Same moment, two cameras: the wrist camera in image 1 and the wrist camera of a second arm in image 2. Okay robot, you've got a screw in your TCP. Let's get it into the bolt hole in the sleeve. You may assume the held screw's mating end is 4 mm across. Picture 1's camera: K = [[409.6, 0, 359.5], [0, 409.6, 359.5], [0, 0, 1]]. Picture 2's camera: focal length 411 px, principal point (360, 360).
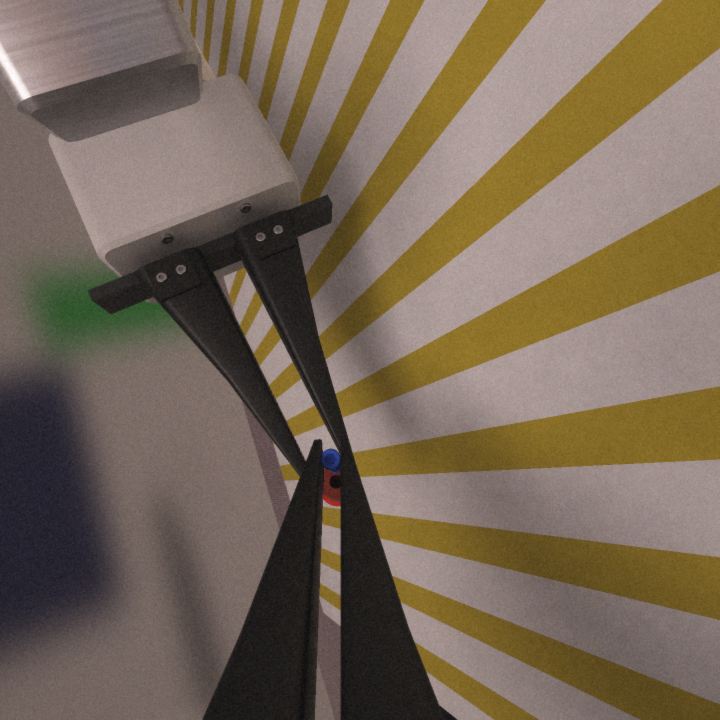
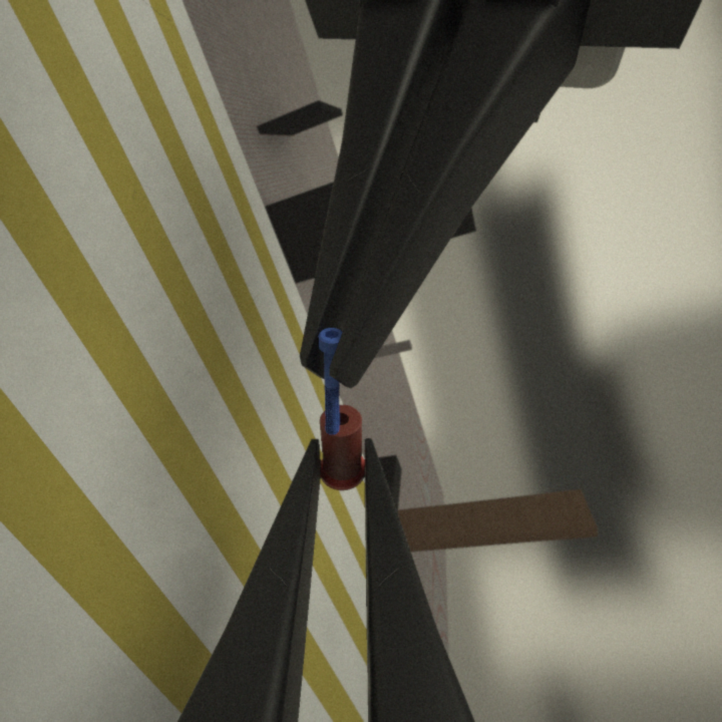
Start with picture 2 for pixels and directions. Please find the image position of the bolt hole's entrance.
(340, 419)
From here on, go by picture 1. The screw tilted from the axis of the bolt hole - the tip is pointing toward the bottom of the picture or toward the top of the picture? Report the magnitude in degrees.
2° up
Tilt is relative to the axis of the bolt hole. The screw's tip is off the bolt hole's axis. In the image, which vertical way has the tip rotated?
Up
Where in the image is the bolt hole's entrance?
(336, 481)
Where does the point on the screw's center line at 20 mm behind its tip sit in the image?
(332, 463)
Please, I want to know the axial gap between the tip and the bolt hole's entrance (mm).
0.2
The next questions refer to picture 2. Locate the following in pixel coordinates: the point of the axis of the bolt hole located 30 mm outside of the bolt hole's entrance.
(337, 336)
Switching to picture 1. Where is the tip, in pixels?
(335, 468)
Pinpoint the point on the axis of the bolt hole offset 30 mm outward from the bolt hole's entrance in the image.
(333, 472)
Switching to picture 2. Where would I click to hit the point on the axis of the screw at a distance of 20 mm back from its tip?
(332, 376)
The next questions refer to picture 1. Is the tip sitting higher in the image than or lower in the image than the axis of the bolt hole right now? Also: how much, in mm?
4.9 mm higher
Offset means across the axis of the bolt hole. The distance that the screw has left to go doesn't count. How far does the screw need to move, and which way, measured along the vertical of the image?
4.9 mm toward the bottom
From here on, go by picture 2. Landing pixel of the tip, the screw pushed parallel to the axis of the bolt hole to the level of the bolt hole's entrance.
(332, 430)
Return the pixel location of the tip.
(332, 430)
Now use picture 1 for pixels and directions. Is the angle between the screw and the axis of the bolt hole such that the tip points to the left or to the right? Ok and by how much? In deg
1° right
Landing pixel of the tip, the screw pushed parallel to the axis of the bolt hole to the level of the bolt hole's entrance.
(335, 468)
